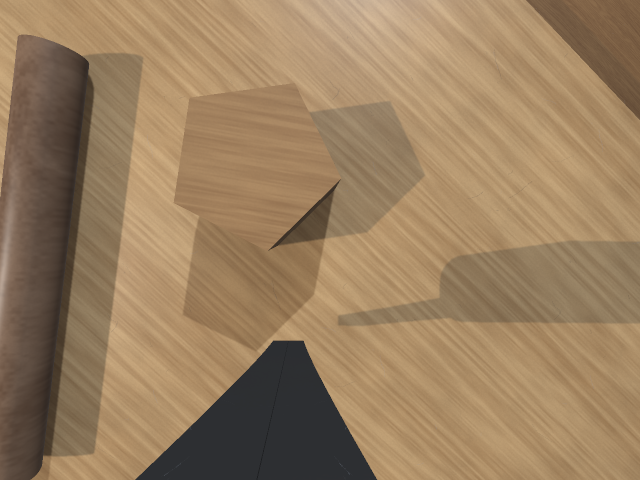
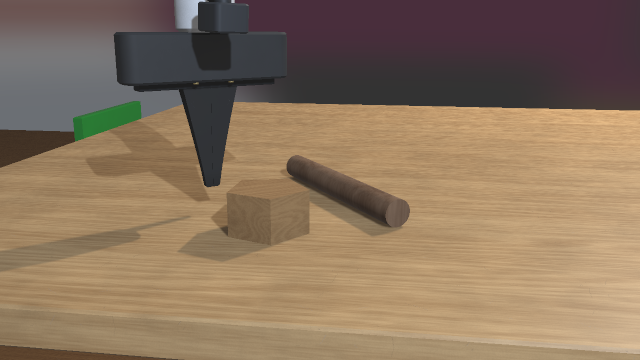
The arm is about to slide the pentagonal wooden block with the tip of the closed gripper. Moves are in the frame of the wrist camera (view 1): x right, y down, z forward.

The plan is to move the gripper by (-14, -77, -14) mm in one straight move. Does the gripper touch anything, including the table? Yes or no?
Yes

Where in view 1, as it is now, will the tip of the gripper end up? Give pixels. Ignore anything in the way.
(250, 171)
